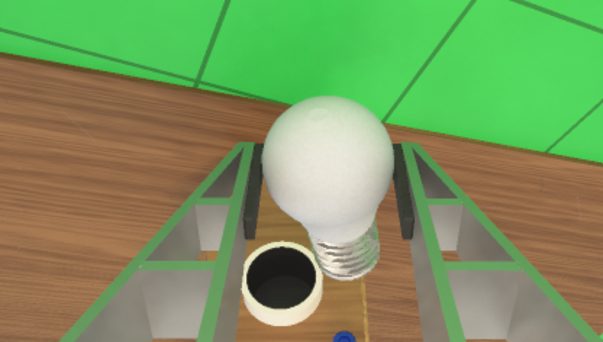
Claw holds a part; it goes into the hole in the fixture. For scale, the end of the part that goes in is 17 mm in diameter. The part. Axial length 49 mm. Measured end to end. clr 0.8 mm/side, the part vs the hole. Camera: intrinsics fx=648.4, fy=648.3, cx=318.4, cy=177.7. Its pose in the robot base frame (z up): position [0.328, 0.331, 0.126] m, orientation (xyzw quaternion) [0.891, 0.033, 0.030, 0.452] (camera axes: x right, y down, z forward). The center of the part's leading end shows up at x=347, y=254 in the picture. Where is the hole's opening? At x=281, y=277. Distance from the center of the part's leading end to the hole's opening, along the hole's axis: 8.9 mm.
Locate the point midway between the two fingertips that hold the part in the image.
x=327, y=152
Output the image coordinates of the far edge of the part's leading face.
x=346, y=229
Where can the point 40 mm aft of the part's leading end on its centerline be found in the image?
x=324, y=146
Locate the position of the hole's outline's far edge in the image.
x=281, y=246
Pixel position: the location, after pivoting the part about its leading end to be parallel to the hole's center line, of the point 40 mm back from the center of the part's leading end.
x=353, y=157
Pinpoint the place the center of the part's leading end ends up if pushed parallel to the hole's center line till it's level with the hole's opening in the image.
x=346, y=270
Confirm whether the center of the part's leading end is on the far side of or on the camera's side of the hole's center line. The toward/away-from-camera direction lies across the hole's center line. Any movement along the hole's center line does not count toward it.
far side
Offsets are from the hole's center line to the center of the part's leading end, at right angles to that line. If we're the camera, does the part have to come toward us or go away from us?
toward us
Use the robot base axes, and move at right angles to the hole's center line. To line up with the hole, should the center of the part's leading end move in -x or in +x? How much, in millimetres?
-x, 17 mm
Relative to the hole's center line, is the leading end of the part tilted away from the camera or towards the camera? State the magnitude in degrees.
towards, 5°
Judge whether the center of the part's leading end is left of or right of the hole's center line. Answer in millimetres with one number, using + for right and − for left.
17
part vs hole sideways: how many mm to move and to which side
17 mm, left
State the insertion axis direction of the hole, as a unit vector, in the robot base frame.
[0.09, -1.00, 0.00]
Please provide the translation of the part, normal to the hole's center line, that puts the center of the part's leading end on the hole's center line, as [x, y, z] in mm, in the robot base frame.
[-17.2, -1.6, 1.4]
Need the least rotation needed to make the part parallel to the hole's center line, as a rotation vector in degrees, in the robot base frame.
[5, 0, -8]
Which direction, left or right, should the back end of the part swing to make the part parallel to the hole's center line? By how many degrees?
right, 8°
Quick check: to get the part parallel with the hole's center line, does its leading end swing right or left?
left
